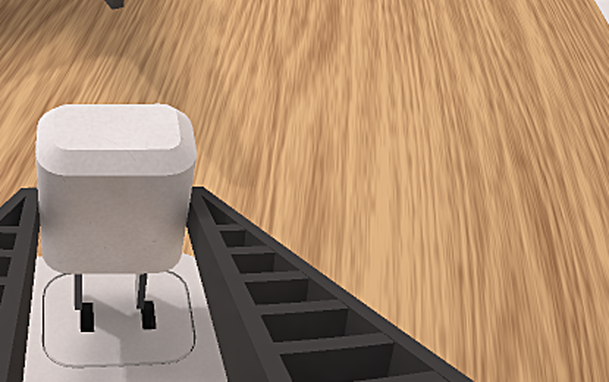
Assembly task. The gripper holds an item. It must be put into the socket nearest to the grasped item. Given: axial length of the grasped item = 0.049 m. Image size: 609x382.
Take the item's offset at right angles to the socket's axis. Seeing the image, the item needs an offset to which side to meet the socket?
The right
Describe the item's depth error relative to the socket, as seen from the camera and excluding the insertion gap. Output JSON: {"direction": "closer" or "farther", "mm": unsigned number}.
{"direction": "farther", "mm": 3.5}
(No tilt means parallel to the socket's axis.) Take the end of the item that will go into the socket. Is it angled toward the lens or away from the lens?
Away from the lens
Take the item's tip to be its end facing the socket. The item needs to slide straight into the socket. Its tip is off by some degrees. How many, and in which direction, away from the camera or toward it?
3 degrees, away from the camera.
